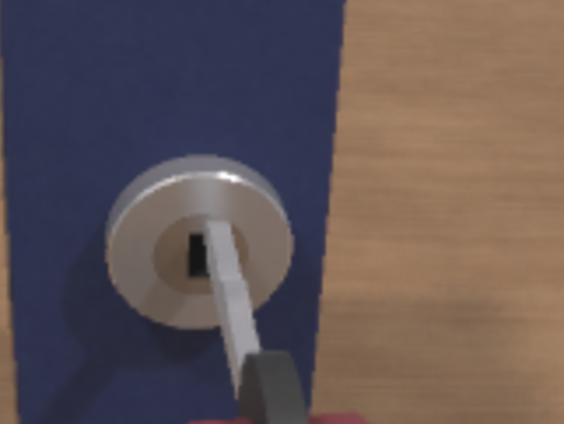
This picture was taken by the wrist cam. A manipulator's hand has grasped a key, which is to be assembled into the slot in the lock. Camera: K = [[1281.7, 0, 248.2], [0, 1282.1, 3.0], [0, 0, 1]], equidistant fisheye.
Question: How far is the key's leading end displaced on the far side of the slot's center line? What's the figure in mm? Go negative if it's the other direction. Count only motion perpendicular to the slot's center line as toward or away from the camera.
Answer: -3
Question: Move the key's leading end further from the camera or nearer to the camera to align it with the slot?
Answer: further
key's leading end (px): (215, 229)
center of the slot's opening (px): (200, 255)
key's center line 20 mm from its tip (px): (237, 320)
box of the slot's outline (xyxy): [187, 231, 214, 278]
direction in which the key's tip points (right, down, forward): [-0.15, -0.36, 0.92]
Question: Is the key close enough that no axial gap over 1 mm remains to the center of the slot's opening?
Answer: yes
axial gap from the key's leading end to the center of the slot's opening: 0 mm
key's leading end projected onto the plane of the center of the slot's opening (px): (215, 228)
